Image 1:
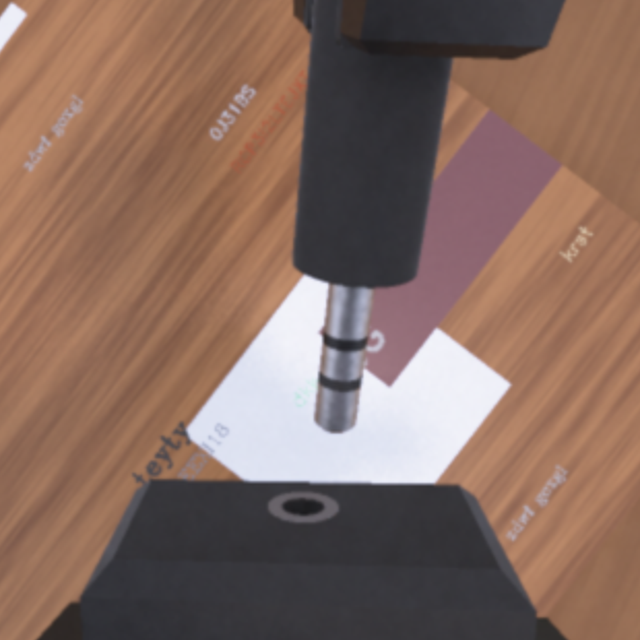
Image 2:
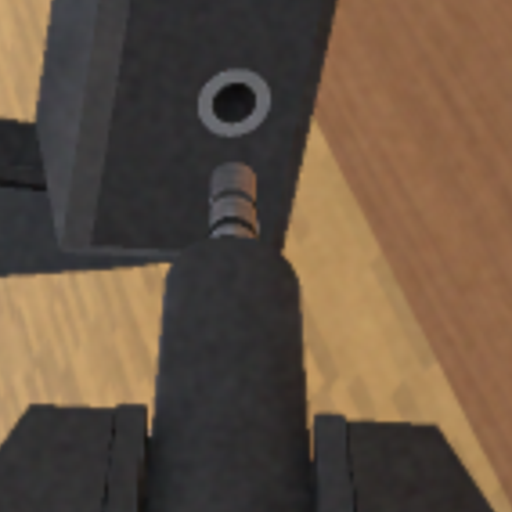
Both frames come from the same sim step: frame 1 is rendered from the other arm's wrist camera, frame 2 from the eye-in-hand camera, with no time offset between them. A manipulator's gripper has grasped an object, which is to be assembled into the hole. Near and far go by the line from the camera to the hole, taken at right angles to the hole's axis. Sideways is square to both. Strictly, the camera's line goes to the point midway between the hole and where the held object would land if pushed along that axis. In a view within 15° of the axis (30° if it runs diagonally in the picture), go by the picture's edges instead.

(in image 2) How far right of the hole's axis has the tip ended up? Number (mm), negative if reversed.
-2.6
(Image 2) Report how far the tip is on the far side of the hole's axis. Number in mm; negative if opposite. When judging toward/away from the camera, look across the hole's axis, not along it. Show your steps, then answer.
Image 2: tip at [233, 177], hole at [234, 102]
Image 1: tip at [334, 425], hole at [303, 506]
Let g be the gap along the axis, d the offset away from image 2's camera, and s the offset to the right in image 2
s ≈ -2.6 mm
In image 2 it looks 5.1 mm out along the axis: 0.5 g + 0.86 d + 0.02 s = 5.1
In image 1 it looks 6.7 mm out along the axis: 0.91 g + 0.23 d + 0.35 s = 6.7
Solving: g = 8.0 mm, d = 1.3 mm
So: 1.3
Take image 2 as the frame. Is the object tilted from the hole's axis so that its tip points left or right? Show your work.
Tip at [233, 177]
30 mm back along its center line: [229, 469]
If it were straight, that would be at [354, 446]
The difference has a component of 122.9 px left
At about 17.62 px/mm, that's 122.9 / 17.62 = 7.0 mm
Its back end leans asin(7.0 / 30) = 13° that way, so its tip points right
So: right
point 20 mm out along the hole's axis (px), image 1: [303, 279]
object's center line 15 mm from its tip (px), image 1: [355, 252]
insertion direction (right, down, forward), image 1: [0.02, 0.97, 0.25]
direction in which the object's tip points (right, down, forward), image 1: [-0.04, 0.89, 0.46]
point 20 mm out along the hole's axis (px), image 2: [300, 235]
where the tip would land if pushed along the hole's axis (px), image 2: [211, 128]
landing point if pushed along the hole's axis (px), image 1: [332, 514]
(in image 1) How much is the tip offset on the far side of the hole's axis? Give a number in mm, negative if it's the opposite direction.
-1.4
